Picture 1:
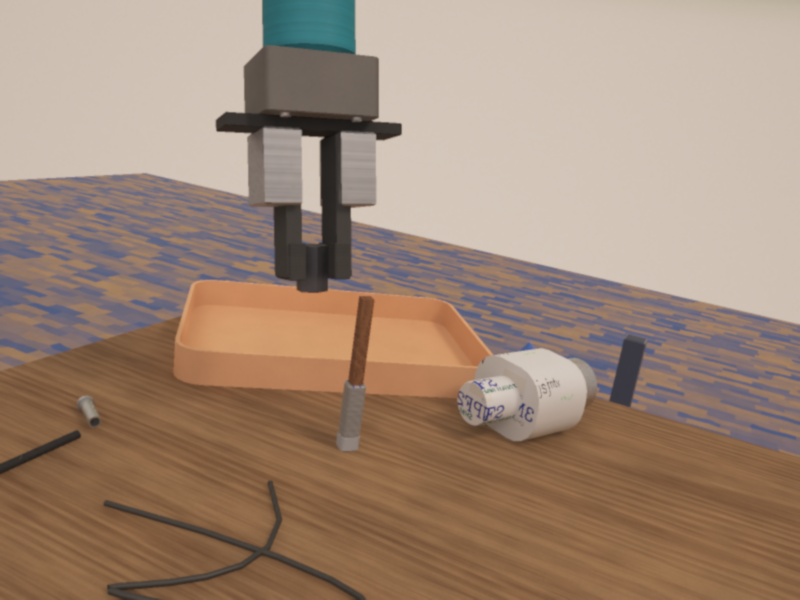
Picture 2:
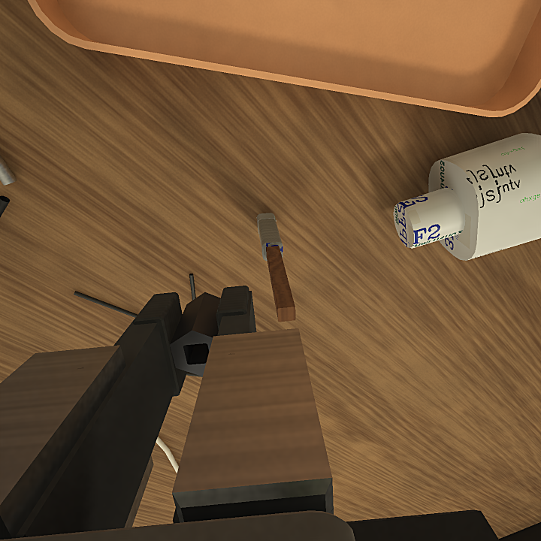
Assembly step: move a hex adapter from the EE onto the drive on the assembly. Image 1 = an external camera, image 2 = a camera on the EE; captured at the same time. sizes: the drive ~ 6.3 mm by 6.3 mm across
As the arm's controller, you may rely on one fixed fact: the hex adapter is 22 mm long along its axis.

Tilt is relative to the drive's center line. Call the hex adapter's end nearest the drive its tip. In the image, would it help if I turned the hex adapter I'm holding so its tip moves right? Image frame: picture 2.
No

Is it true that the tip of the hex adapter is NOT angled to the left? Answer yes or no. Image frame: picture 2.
yes

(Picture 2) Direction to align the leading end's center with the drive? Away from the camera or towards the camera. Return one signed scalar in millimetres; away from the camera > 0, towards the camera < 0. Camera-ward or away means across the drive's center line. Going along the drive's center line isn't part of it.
4.9

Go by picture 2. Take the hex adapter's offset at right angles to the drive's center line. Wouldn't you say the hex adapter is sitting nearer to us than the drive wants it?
Yes

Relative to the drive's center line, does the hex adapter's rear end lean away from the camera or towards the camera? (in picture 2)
Towards

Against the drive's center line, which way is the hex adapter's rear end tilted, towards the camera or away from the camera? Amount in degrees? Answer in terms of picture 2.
9 deg towards

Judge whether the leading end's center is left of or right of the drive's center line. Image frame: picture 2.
Left

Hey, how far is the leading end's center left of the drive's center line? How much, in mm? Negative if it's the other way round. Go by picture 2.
26.9
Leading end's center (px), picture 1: [312, 290]
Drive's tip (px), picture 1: [366, 297]
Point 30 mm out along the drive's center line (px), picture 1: [374, 239]
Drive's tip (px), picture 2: [286, 314]
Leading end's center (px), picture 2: [209, 312]
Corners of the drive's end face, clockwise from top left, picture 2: [277, 308], [295, 306], [295, 320], [278, 322]
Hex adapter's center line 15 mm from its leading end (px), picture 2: [201, 338]
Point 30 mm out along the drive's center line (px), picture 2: [302, 383]
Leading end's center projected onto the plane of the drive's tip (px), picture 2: [209, 309]
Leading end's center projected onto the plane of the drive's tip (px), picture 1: [311, 293]

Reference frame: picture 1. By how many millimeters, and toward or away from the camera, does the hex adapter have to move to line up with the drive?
3.5 mm away from the camera.

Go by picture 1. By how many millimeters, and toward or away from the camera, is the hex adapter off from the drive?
3.5 mm toward the camera.
